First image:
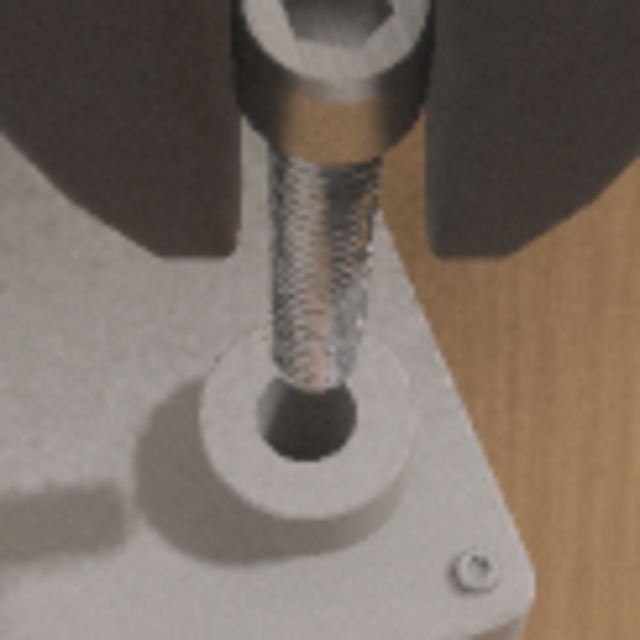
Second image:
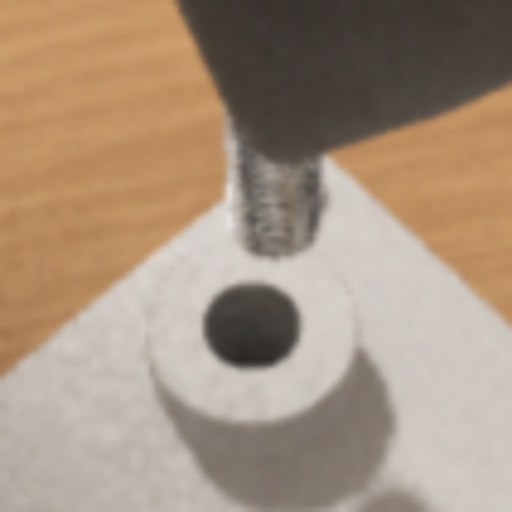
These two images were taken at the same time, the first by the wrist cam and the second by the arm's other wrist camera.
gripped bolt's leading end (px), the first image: (312, 349)
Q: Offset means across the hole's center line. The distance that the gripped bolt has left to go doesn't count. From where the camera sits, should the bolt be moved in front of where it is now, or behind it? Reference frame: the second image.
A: in front
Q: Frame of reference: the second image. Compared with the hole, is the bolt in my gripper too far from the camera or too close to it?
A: It's too far from the camera.
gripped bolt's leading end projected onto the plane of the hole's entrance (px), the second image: (274, 309)
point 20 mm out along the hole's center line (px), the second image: (250, 222)
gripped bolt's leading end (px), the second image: (275, 225)
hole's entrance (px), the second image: (252, 325)
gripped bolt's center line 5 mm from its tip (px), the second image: (275, 194)
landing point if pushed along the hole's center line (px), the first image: (315, 441)
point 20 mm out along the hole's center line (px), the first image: (301, 296)
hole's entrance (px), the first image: (306, 414)
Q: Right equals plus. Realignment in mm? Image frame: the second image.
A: -2.2 mm
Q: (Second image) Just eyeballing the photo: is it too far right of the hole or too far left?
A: It's too far right.
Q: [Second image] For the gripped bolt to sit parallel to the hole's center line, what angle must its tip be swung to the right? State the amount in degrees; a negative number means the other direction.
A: -1
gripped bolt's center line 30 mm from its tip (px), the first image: (328, 108)
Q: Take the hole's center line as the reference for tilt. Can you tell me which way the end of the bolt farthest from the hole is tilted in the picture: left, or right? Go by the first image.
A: Right
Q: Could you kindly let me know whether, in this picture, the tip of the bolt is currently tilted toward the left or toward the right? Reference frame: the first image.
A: The tip is tilted toward the left.
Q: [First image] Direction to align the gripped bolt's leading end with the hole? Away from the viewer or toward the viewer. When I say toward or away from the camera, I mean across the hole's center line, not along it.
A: away
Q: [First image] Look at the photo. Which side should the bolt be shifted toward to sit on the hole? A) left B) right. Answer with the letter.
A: A
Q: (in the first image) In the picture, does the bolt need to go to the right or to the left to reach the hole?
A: It needs to go to the left.
